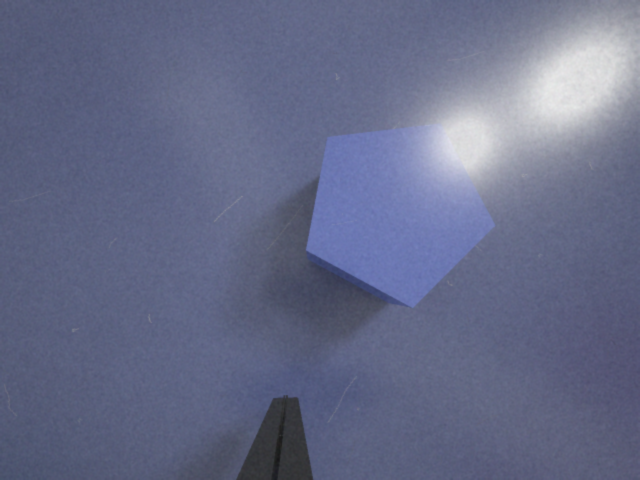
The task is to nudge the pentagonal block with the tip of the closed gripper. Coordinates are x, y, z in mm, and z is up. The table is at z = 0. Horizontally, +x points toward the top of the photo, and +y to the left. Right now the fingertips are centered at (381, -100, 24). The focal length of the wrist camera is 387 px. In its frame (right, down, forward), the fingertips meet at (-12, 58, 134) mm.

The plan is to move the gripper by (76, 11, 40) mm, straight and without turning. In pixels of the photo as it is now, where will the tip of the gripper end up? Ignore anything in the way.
(239, 157)

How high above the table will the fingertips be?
64 mm

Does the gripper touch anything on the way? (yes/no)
no
